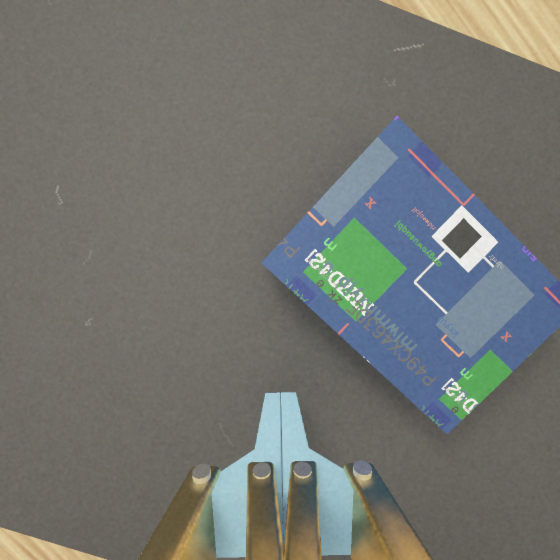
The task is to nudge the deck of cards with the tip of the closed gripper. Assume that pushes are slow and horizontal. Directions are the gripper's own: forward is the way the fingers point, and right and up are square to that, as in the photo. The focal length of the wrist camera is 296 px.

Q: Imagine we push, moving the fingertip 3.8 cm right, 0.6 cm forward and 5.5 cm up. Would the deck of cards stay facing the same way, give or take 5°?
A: No.
